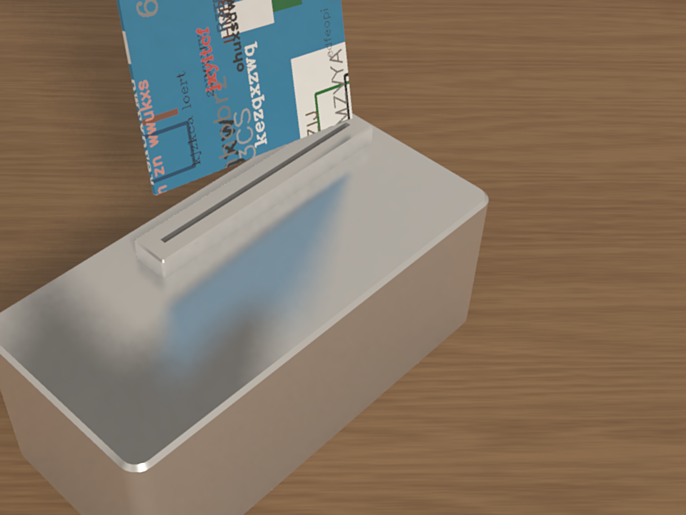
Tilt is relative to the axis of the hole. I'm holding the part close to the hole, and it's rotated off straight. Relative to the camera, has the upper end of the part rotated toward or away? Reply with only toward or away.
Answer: away
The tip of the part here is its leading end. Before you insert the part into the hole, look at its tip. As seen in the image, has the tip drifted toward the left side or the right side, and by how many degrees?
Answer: The right side, 6 degrees
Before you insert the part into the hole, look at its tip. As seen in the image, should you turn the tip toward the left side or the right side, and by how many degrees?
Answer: The left side, 6 degrees
